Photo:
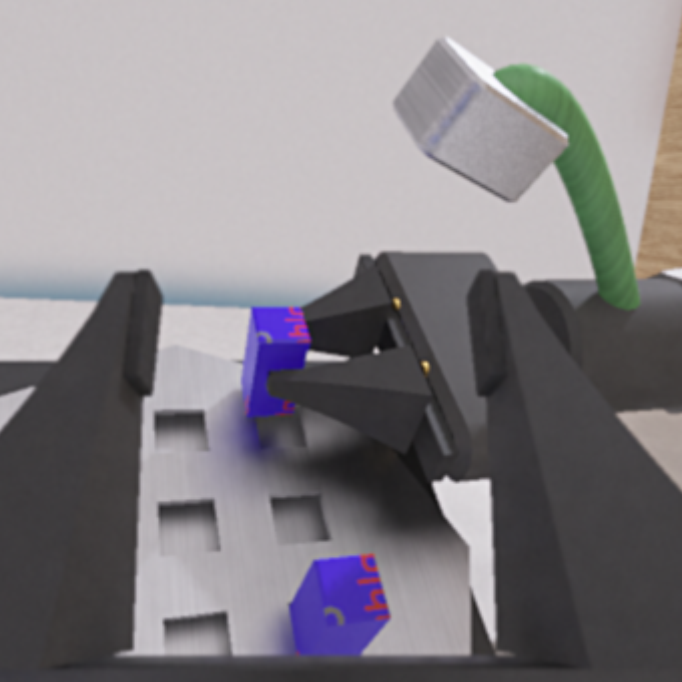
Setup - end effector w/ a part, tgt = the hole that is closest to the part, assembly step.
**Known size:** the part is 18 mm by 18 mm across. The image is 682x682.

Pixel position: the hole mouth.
(281, 426)
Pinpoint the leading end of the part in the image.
(266, 399)
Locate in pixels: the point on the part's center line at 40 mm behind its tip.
(279, 325)
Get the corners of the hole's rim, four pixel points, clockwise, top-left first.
(253, 407), (300, 406), (310, 446), (260, 448)
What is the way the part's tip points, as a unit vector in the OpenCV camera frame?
[-0.17, 0.71, 0.69]
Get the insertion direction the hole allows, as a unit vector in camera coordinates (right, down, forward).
[-0.23, 0.68, 0.69]
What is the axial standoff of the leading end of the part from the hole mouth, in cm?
0.19 cm
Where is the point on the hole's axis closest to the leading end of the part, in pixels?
(282, 423)
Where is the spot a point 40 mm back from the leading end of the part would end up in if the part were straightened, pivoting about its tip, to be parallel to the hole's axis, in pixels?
(286, 327)
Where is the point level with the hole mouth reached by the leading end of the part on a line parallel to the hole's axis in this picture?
(265, 402)
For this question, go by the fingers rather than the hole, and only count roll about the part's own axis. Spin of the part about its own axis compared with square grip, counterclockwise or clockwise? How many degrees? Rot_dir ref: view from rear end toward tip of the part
0°
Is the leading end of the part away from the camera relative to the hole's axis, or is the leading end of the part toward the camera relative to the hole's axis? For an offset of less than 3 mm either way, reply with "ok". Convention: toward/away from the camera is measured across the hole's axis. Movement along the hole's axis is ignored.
Away
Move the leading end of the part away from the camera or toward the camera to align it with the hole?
Toward
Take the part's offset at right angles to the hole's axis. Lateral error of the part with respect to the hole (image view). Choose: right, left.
Left
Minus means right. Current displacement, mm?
8.8 mm
